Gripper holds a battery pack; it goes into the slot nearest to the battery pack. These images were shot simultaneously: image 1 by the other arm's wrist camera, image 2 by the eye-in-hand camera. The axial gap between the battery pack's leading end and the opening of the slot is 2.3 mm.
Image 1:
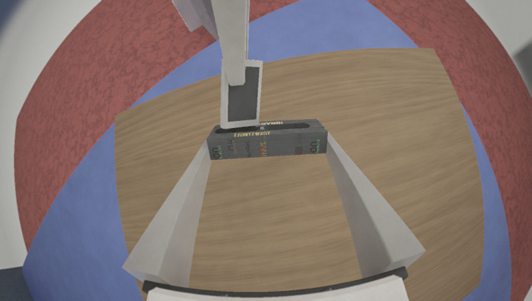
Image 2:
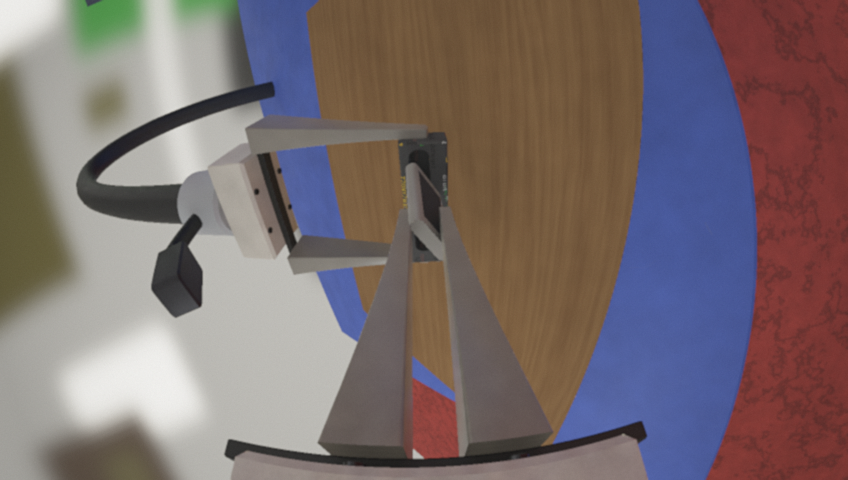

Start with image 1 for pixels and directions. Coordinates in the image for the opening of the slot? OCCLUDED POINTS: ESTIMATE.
[237, 129]
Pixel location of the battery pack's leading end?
[240, 125]
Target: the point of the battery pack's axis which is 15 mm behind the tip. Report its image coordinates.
[240, 106]
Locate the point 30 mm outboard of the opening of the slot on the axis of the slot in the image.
[232, 91]
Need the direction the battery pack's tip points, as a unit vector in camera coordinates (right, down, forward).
[-0.07, 0.90, 0.43]
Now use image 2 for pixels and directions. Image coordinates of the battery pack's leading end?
[423, 182]
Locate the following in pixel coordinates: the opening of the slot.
[420, 177]
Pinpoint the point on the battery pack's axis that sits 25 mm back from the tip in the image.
[427, 208]
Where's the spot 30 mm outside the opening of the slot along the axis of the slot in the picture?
[421, 202]
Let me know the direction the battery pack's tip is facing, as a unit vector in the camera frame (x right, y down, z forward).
[-0.06, -0.72, 0.70]
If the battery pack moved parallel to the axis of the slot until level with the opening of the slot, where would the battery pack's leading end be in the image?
[423, 180]
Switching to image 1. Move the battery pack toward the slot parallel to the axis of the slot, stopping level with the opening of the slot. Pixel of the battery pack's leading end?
[240, 128]
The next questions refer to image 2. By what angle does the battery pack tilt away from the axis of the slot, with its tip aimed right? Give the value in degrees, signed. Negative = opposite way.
-3
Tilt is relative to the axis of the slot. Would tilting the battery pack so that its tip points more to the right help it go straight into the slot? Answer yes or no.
yes
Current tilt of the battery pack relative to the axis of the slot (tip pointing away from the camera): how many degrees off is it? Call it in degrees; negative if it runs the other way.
-8
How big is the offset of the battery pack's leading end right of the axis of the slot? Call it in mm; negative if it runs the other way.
1.8
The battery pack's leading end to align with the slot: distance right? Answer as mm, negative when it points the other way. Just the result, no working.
-1.8
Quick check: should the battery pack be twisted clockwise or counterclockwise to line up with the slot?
clockwise
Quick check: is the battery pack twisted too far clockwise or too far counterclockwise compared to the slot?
counterclockwise
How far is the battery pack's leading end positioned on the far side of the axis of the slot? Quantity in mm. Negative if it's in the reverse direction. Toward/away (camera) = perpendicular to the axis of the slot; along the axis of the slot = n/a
2.2
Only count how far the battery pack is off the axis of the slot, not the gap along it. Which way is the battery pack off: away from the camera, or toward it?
away
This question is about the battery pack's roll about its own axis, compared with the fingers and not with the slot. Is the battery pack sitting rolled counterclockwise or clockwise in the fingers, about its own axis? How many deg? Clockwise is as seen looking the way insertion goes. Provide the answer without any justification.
30 degrees counterclockwise
